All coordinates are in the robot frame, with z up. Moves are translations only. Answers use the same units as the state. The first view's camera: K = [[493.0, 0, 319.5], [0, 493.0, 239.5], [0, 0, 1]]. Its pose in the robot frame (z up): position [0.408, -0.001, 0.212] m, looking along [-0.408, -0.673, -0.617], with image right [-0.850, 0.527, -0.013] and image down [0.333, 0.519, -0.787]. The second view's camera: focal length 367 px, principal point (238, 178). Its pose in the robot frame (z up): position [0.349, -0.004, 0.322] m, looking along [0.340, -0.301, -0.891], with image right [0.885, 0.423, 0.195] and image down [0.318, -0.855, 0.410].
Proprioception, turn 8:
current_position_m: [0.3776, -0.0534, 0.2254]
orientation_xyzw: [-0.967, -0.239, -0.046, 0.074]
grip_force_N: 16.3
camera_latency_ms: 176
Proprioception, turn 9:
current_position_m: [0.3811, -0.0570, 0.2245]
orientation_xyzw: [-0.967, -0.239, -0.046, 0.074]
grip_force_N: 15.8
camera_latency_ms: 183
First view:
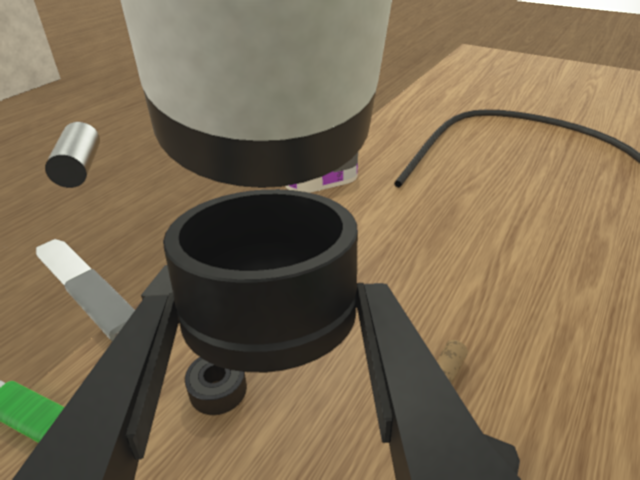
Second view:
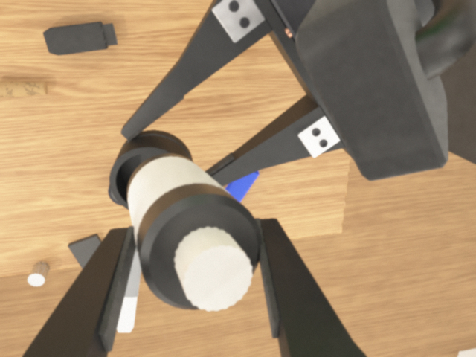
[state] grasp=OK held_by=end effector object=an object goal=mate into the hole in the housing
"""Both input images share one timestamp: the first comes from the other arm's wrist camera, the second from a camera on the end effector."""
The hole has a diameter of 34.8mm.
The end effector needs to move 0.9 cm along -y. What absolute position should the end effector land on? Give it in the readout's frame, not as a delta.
[0.3811, -0.0660, 0.2245]
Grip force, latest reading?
15.8 N
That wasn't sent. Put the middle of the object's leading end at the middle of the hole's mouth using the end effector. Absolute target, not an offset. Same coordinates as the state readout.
[0.3780, -0.0696, 0.1950]
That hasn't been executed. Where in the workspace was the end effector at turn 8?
[0.3776, -0.0534, 0.2254]
